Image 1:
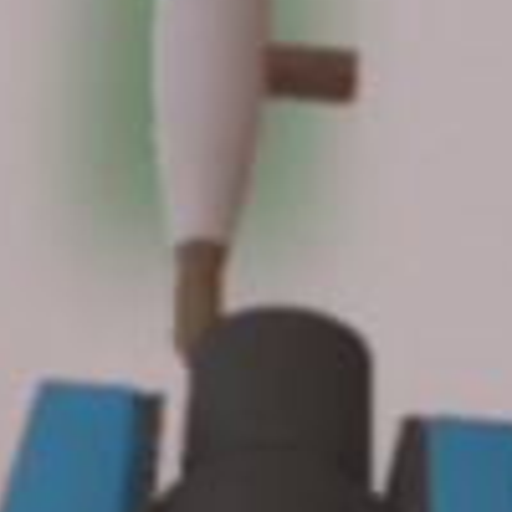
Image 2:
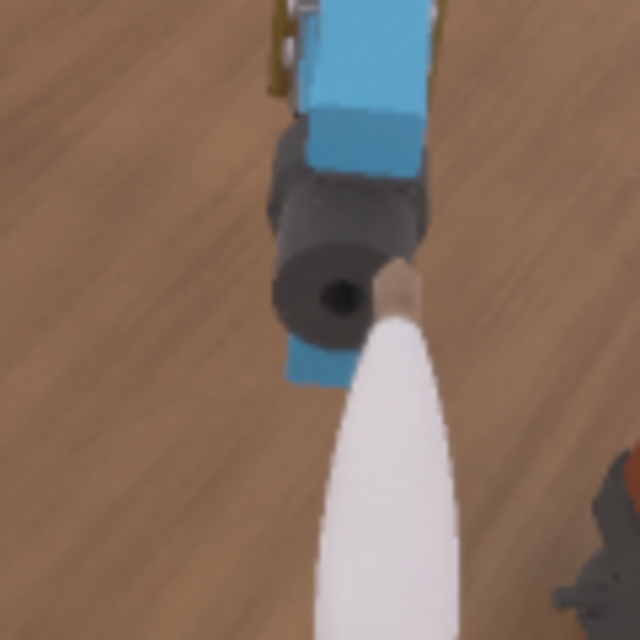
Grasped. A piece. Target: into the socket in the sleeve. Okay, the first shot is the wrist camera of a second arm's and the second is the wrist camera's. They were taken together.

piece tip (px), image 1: (195, 364)
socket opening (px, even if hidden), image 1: (281, 361)
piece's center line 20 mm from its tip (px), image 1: (205, 172)
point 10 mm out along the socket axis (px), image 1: (286, 258)
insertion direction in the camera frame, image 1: [-0.05, 0.72, -0.69]
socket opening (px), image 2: (342, 298)
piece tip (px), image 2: (398, 266)
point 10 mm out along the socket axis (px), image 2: (338, 366)
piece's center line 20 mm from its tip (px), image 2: (393, 404)
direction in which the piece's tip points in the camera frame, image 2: [0.04, -0.61, 0.79]
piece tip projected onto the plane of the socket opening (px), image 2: (398, 251)
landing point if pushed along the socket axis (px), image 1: (192, 390)
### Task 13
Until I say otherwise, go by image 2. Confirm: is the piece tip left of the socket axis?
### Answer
no
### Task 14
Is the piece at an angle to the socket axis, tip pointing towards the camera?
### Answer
no
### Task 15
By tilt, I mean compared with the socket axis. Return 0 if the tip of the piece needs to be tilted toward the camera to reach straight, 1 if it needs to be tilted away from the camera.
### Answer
0
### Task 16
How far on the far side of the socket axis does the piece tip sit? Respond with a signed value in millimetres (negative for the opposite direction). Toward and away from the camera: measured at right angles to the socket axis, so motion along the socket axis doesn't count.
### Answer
-6.1
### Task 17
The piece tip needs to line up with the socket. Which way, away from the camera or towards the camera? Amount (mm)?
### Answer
6.1 mm away
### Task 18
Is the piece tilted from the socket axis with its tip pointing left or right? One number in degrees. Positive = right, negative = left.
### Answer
0
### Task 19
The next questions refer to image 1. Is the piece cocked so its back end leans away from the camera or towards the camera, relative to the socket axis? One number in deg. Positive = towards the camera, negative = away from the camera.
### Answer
0
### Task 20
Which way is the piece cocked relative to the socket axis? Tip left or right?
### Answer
right
